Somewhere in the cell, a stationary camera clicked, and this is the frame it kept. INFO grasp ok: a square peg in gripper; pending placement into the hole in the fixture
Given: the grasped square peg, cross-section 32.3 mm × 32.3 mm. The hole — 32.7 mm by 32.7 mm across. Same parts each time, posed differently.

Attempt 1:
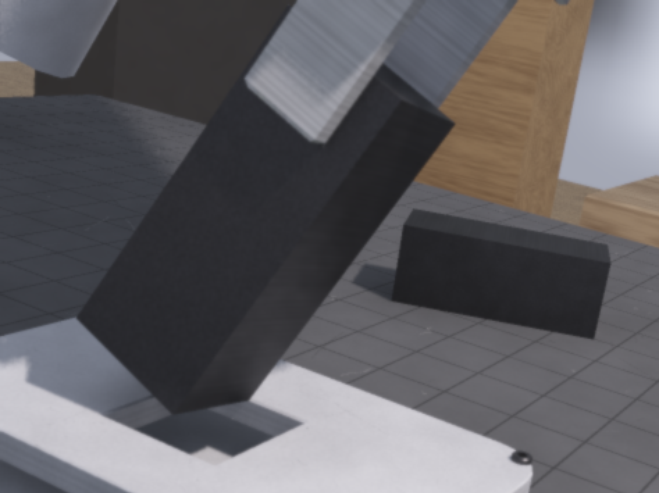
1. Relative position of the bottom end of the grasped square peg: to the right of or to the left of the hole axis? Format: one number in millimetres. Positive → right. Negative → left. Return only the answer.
-10
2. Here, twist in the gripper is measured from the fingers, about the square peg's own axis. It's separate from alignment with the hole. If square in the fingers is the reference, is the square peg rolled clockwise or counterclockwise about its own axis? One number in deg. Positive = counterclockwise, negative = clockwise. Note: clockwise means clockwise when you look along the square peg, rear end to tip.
0
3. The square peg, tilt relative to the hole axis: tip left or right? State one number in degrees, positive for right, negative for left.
-27
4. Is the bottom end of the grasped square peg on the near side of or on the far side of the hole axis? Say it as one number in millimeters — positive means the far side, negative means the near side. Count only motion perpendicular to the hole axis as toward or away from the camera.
8

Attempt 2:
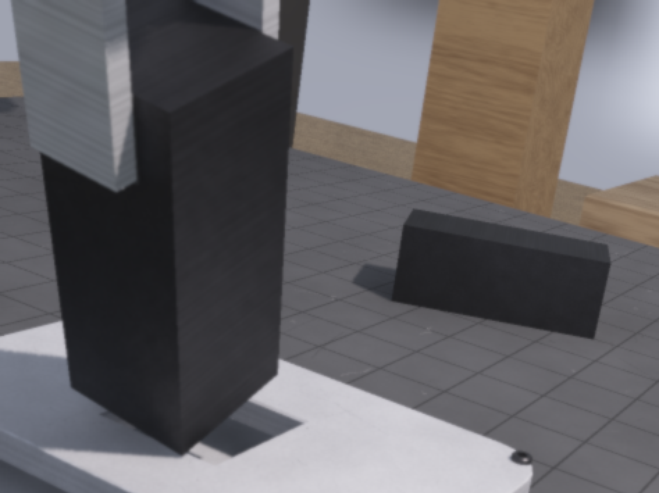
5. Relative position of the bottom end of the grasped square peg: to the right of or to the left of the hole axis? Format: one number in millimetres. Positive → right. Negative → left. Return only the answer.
-7
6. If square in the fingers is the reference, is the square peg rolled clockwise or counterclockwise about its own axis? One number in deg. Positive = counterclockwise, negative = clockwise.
0
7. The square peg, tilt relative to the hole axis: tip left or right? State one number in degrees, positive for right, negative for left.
5
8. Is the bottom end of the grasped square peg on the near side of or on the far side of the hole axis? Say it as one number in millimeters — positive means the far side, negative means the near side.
0

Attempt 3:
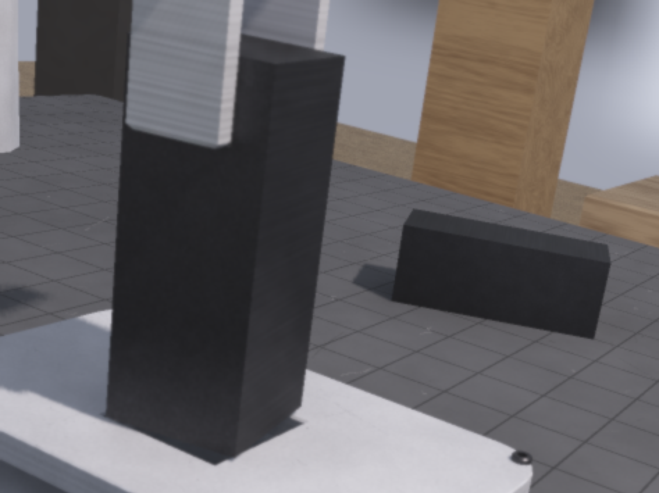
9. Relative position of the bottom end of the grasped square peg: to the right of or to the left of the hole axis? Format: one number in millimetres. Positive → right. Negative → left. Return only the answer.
0
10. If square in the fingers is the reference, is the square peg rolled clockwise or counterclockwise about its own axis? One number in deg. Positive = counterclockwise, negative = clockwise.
0
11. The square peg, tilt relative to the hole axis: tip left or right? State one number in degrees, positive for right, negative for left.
0
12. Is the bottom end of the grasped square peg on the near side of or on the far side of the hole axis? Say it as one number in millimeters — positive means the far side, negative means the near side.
0

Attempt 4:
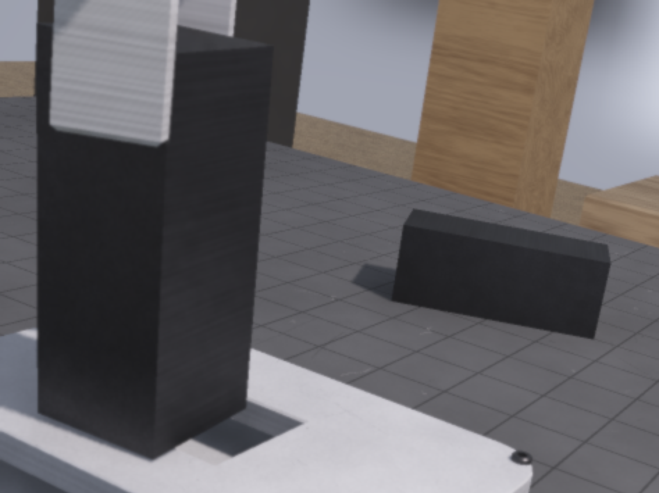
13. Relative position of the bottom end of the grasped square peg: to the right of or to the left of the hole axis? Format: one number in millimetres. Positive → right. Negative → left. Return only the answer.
-14
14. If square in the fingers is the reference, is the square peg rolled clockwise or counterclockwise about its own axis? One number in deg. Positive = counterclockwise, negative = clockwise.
-24
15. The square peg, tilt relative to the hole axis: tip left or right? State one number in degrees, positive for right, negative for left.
2
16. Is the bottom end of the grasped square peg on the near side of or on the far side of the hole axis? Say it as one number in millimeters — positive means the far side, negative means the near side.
-2

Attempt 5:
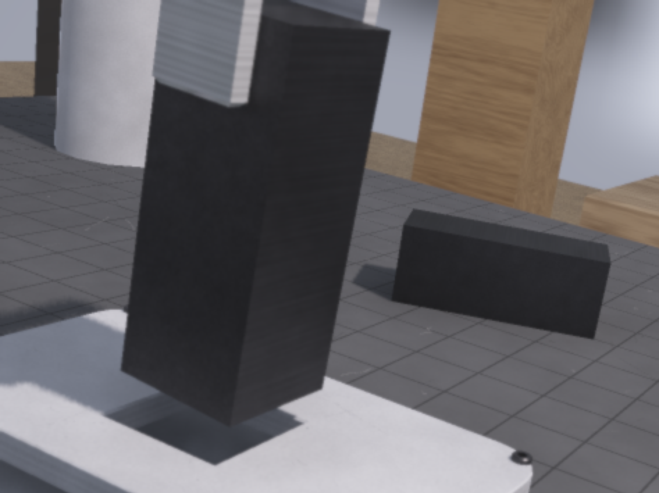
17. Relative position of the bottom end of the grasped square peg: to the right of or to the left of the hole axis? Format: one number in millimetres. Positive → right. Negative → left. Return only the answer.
3
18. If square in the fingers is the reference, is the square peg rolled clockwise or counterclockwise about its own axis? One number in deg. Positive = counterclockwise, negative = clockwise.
0
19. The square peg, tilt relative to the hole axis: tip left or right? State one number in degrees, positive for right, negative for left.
-2
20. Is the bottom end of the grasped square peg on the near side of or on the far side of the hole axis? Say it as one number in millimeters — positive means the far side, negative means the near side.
-1

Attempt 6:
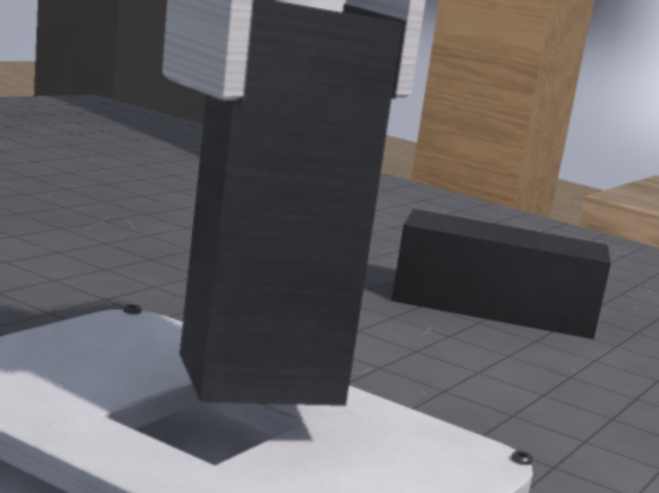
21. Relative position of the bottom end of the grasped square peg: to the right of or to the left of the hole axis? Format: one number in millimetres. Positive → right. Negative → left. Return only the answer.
11
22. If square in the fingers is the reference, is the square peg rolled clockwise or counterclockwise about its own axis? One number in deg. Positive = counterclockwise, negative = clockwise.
-28
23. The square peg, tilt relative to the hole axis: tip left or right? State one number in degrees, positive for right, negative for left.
0
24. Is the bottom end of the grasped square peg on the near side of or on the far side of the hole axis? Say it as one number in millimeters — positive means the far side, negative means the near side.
1

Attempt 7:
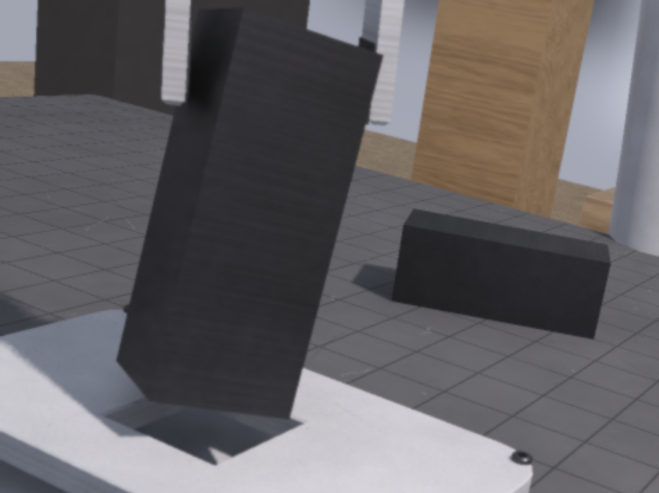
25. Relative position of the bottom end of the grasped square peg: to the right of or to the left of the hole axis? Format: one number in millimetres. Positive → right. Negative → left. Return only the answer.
-2
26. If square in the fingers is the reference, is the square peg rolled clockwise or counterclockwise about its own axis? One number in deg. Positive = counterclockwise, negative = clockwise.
14
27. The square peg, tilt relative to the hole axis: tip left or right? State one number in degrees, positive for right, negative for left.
-8
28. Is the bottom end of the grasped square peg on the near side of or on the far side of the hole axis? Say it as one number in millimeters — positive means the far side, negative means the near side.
2

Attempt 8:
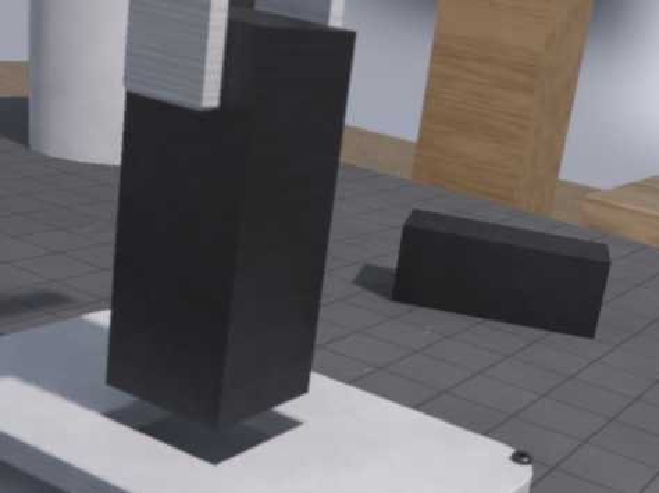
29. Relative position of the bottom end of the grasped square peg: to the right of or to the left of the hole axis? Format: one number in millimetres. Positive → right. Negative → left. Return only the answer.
0
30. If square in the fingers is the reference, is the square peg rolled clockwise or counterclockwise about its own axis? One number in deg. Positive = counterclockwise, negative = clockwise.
0
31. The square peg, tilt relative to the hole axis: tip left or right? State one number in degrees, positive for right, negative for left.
0
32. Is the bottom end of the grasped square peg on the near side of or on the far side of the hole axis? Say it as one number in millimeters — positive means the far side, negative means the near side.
0
